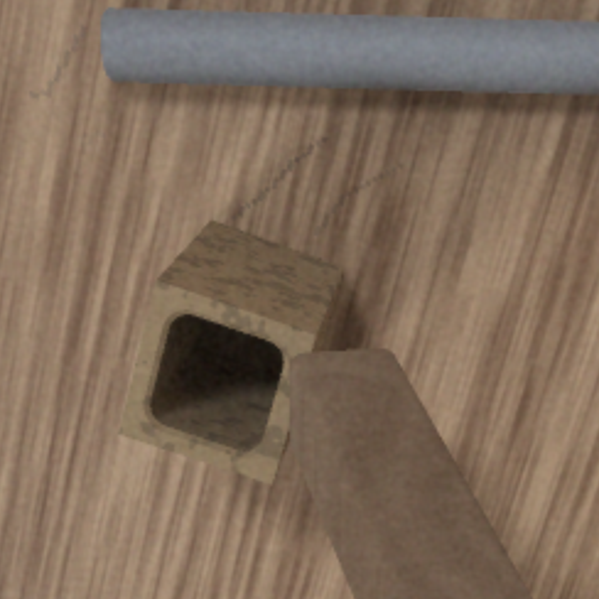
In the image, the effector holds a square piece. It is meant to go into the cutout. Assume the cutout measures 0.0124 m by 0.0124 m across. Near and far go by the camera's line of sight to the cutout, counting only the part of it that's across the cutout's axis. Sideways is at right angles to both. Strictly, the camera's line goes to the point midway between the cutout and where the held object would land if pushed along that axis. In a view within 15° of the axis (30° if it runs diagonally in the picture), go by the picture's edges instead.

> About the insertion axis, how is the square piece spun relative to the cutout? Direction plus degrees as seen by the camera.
CCW 17°

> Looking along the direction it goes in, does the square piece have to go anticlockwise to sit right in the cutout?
No

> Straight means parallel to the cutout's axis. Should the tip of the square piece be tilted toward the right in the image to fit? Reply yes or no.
yes

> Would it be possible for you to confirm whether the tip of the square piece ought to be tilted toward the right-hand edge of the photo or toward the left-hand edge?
It ought to be tilted toward the right-hand edge.

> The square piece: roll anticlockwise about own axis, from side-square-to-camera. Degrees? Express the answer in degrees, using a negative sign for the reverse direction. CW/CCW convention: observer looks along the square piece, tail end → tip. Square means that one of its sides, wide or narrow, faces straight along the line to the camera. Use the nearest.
-24

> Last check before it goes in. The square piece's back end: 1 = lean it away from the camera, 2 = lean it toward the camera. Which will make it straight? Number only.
2

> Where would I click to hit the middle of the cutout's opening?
(216, 385)

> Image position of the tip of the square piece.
(343, 402)

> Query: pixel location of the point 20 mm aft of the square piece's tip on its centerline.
(385, 489)

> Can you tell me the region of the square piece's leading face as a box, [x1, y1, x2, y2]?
[288, 347, 397, 455]

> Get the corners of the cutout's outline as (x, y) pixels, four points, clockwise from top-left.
(173, 309), (288, 349), (257, 458), (144, 420)

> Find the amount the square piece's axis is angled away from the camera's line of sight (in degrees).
27

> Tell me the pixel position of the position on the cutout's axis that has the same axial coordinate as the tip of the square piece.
(212, 391)

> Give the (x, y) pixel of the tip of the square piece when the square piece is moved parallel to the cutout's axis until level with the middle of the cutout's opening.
(345, 396)
